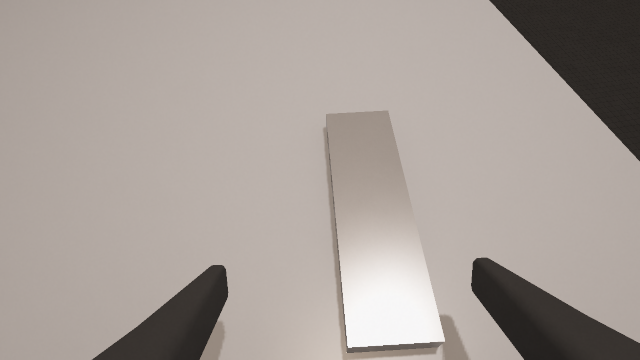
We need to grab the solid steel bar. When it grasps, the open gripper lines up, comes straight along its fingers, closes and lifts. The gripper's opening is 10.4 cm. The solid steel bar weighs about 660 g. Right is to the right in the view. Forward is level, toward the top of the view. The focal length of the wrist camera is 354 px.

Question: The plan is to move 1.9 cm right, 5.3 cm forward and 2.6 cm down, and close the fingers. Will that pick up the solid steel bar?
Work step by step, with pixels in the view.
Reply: Open fingertips: [285, 206] and [467, 201]
Their height above the table: 1.4 cm
Way in: clear.
The fingers overlap it by 0.7 cm from their tips.
Width at the pads: 4.4 cm
Once gripped, the pads press on it head-on.
Weight: about 660 g
Center of mass: [371, 208]
The pads can hold that.
Answer: Yes
